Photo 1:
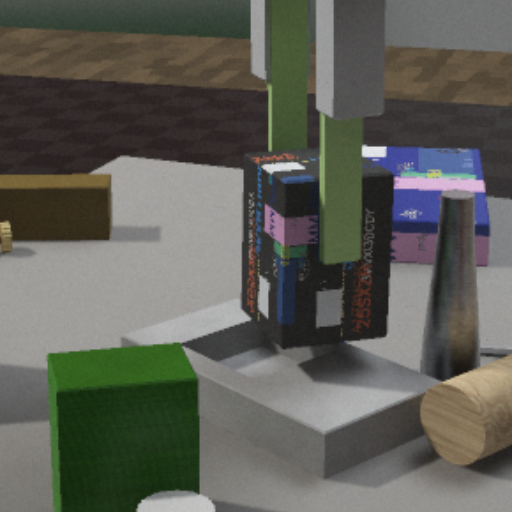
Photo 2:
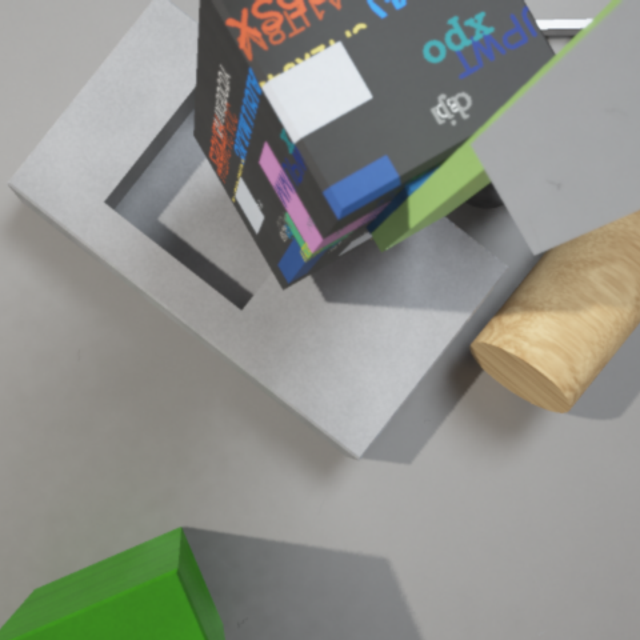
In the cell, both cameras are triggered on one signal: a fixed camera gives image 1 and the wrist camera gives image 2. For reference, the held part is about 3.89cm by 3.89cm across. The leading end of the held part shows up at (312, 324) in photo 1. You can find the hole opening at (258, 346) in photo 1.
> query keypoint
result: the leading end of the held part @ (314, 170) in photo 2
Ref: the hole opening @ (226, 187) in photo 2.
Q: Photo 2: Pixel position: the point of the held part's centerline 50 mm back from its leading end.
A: (373, 61)
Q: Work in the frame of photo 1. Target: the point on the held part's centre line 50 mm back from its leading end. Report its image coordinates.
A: (316, 187)
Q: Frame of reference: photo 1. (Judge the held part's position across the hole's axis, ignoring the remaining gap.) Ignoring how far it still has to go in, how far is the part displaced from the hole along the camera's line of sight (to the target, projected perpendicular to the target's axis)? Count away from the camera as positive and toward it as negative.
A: -2 mm
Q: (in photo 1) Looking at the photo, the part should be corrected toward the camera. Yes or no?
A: No
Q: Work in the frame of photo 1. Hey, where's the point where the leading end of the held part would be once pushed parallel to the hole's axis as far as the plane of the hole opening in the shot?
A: (311, 349)
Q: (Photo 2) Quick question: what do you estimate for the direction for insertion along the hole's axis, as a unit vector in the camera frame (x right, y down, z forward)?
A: [-0.01, 0.01, 1.00]
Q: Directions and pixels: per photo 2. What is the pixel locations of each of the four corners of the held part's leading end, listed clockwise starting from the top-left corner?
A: (199, 138), (345, 57), (429, 202), (284, 285)
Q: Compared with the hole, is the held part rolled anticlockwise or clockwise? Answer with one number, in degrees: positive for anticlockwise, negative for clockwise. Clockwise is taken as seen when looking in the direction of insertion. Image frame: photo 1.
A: -22.0
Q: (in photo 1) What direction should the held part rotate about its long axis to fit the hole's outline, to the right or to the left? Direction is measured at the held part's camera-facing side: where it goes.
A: right
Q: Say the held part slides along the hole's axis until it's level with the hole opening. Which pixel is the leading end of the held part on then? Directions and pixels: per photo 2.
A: (307, 183)
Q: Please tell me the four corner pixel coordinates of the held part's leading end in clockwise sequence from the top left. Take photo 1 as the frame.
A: (244, 311), (338, 301), (383, 337), (282, 349)
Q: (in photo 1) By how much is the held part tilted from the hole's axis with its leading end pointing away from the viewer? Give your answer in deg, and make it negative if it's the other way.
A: -0.8
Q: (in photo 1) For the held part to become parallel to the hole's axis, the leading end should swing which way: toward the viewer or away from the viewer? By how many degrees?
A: away, 0.8°
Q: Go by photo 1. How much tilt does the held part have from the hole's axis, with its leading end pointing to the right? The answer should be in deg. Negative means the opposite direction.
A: -0.9
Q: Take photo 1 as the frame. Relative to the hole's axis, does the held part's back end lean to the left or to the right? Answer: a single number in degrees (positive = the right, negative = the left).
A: 0.9
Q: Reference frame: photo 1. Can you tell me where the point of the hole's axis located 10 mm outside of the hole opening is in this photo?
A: (258, 320)
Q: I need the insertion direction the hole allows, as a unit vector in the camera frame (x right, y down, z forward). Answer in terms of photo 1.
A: [0.02, 0.96, 0.28]
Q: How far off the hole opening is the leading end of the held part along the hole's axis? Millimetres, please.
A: 9 mm
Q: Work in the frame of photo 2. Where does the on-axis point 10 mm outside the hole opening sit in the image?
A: (229, 174)
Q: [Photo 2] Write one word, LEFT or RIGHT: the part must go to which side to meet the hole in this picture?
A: LEFT
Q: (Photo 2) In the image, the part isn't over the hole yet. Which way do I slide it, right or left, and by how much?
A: Left, 17 mm
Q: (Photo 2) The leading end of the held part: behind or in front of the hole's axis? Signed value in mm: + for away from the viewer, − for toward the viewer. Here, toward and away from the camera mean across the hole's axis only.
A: 7
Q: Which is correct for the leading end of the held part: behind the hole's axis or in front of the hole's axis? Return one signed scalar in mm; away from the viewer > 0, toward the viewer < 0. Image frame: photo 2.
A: 7
